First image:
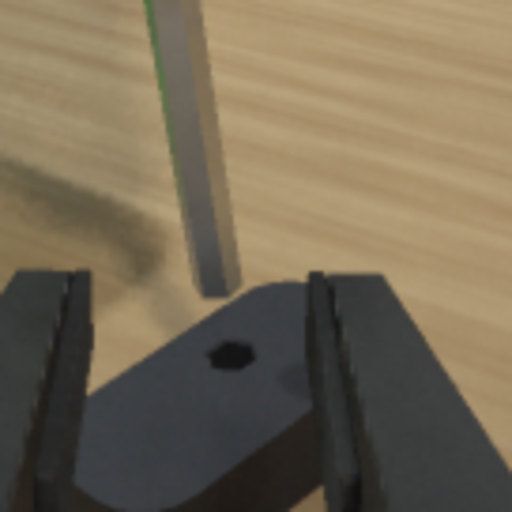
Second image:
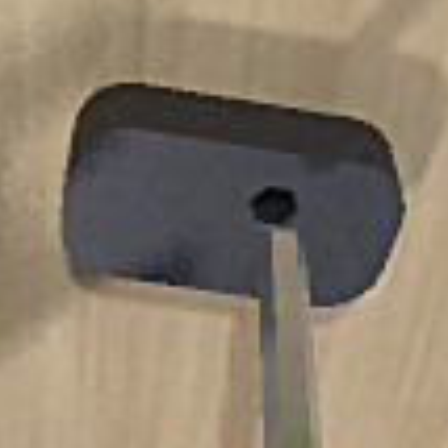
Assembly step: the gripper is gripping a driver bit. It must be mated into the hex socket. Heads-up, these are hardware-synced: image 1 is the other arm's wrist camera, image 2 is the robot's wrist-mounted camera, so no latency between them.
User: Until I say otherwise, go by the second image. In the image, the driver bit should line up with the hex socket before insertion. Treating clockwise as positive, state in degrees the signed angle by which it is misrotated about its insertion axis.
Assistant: -9°
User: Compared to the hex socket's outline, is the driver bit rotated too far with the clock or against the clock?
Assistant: against
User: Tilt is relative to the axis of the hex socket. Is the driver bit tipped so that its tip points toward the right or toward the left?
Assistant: Its tip points toward the right.
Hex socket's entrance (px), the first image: (231, 354)
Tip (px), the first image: (218, 288)
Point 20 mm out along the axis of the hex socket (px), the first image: (214, 227)
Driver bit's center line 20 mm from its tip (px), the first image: (197, 156)
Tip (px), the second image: (280, 245)
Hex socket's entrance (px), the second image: (274, 208)
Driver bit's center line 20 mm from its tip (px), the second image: (286, 339)
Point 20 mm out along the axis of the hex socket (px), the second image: (284, 293)
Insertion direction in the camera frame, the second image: [0.05, -0.71, 0.70]
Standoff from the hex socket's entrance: 10.4 mm
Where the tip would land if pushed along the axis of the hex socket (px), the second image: (275, 203)
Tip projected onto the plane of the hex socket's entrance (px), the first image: (227, 352)
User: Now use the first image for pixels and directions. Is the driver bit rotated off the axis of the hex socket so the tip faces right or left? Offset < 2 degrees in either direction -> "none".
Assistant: none
